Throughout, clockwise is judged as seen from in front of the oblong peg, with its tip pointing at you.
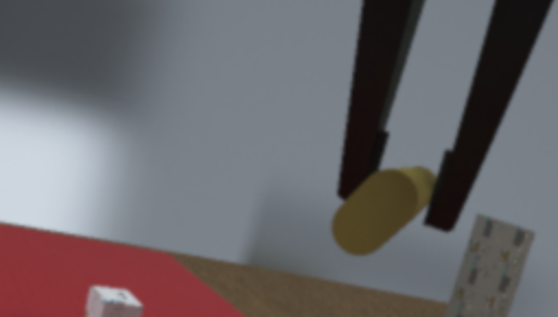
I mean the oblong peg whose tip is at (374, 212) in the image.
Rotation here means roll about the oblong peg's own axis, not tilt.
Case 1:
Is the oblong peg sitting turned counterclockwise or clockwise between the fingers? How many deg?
Clockwise, 28°
